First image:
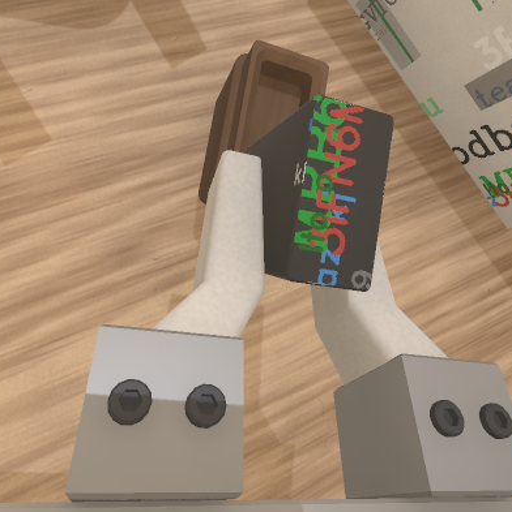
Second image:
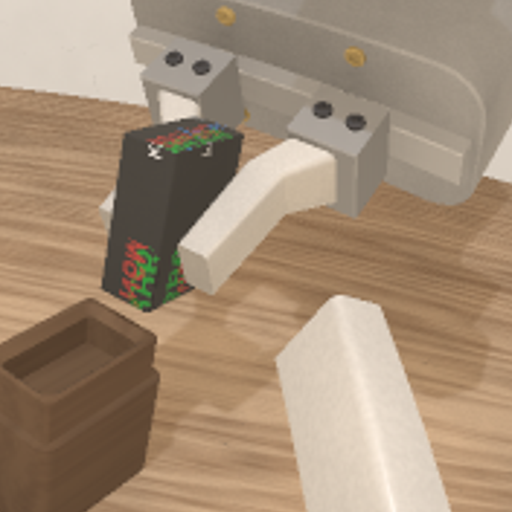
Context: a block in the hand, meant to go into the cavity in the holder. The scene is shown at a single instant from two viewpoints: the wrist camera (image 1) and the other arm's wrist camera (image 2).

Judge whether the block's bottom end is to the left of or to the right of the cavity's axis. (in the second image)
right
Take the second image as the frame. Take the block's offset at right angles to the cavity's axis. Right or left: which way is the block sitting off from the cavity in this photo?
right
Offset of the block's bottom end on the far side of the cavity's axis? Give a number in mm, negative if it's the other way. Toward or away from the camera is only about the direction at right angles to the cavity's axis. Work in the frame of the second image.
19.0
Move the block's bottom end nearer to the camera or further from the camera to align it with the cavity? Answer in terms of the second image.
nearer
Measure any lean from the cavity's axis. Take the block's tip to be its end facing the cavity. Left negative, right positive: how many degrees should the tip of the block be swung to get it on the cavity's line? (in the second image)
2°
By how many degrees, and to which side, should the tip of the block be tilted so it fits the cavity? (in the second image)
2° to the right
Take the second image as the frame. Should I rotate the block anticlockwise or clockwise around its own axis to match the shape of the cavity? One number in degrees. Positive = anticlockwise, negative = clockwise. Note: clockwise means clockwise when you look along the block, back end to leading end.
-2
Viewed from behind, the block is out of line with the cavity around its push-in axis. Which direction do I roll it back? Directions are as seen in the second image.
Clockwise
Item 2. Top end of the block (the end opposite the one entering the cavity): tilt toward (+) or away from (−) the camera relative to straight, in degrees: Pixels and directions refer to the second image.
-5°
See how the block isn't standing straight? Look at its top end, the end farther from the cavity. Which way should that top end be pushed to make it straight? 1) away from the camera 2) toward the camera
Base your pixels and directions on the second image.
2
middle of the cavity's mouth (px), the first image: [282, 113]
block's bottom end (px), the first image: [266, 209]
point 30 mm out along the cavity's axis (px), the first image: [341, 50]
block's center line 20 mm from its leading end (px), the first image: [301, 202]
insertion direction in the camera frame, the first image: [-0.29, 0.09, 0.95]
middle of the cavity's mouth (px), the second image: [71, 346]
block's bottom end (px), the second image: [159, 283]
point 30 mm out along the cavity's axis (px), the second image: [81, 217]
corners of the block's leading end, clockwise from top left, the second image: [98, 289], [169, 257], [215, 279], [147, 314]
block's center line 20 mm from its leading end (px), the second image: [174, 200]
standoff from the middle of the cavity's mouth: 5.6 mm
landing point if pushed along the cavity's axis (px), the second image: [155, 305]
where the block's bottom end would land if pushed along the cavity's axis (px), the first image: [258, 213]
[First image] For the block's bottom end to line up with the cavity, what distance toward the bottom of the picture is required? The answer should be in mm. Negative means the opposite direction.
-24.7
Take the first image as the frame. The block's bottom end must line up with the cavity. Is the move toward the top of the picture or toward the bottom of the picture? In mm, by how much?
24.7 mm up
